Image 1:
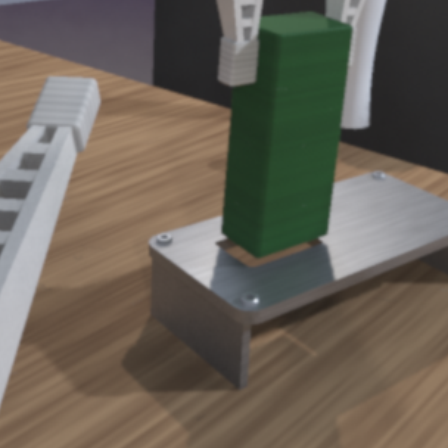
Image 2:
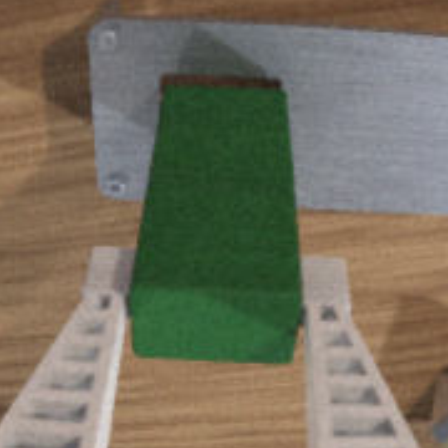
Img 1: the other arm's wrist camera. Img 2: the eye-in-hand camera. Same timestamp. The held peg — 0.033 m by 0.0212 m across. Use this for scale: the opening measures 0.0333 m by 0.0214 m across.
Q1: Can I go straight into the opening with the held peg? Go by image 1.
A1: Not yet. Swing the held peg's tail end 2° away from the camera, pivoting on its tip. Move the held peg 1.7 mm left. Then guide it straight in.
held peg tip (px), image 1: (274, 234)
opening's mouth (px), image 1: (269, 242)
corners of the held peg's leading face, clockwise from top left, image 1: (221, 233), (290, 212), (327, 235), (257, 259)
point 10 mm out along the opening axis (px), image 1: (271, 216)
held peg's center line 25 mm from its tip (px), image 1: (281, 168)
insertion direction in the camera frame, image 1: [-0.06, 0.97, 0.24]
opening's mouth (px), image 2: (219, 110)
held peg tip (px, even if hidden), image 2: (224, 119)
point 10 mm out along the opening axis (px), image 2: (218, 128)
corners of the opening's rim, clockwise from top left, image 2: (158, 73), (282, 78), (277, 146), (159, 141)
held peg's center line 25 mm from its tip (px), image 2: (221, 173)
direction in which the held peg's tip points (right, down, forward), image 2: [0.08, -0.65, 0.76]
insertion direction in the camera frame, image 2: [0.07, -0.61, 0.79]
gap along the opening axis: 3.1 mm
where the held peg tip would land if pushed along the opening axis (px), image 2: (224, 114)
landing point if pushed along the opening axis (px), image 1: (274, 242)
